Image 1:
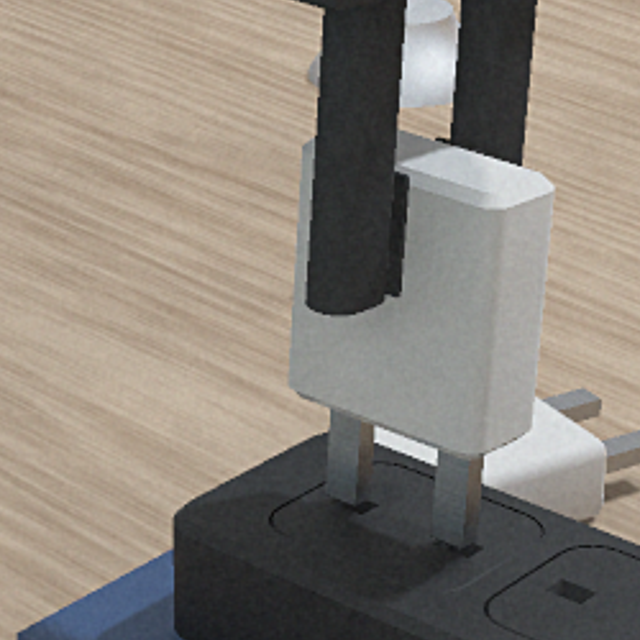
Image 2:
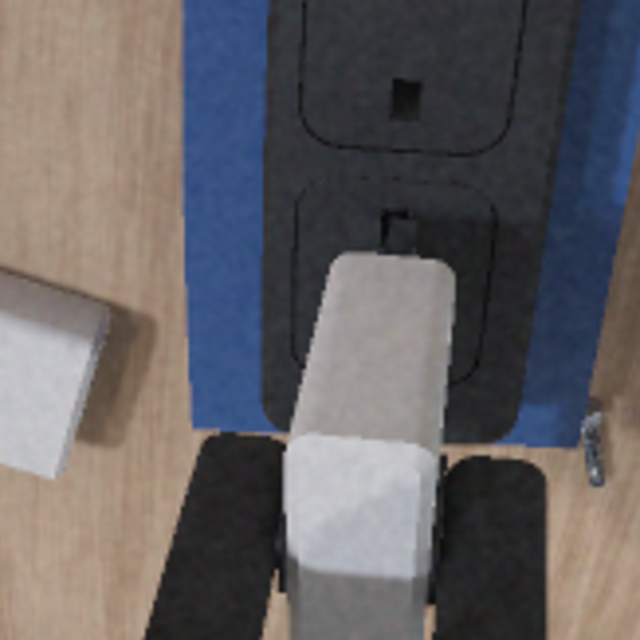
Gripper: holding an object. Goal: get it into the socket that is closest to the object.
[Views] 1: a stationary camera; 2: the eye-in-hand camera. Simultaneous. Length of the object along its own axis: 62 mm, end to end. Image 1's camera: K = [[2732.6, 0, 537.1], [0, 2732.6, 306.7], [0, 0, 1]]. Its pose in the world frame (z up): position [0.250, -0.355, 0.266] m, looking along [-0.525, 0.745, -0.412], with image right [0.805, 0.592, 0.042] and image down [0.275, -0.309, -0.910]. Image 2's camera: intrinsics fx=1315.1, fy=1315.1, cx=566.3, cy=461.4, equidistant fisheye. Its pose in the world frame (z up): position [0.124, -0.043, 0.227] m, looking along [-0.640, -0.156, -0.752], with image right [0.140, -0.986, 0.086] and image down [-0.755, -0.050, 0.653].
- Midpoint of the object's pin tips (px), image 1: (399,519)
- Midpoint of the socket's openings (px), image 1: (406,524)
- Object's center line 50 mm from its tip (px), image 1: (422,231)
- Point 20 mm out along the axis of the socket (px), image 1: (409,415)
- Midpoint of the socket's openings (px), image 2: (391,287)
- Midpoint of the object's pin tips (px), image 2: (399,294)
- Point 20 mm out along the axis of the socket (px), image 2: (388,361)
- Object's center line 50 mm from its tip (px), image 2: (366,504)
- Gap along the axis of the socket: 1.3 mm
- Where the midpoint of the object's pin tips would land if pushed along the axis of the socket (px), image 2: (399,289)
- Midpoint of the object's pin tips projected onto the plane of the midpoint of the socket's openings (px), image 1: (399,527)

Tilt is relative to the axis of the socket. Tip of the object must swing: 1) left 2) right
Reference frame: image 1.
2

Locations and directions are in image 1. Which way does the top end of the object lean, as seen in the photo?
Right

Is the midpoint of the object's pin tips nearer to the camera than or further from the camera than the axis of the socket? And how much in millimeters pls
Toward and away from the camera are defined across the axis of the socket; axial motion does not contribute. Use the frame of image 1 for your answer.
Nearer, 0.9 mm

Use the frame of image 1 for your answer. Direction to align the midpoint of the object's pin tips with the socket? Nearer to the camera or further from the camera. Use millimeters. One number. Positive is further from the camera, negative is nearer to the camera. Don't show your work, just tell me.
+0.9

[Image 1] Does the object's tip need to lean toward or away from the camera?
It needs to lean away from the camera.
